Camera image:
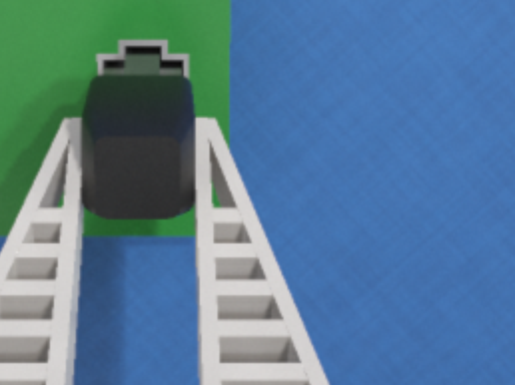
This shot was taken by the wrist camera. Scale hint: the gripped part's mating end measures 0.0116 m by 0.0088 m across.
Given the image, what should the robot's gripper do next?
It's lined up and straight, so slide it straight in.
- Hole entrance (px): [143, 82]
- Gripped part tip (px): [142, 90]
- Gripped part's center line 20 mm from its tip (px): [139, 135]
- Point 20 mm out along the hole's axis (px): [140, 125]
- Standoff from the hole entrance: 4 mm
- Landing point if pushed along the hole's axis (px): [143, 82]
